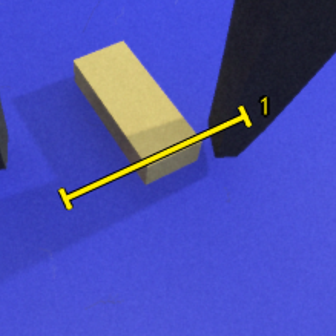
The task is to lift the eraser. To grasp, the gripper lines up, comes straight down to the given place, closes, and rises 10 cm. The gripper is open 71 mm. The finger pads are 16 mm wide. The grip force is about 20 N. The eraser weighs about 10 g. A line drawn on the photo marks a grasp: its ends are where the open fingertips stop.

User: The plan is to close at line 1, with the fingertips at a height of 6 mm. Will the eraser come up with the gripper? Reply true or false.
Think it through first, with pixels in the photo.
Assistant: Open fingertips: (65, 198) and (245, 116)
Way in: clear.
The fingers overlap it by 6 mm from their tips.
Width at the pads: 21 mm
Once gripped, the pads press on it head-on.
Weight: about 10 g
Center of mass: (133, 109), 21 mm horizontally from the middle of where it's gripped
The pads can hold that.
Answer: true
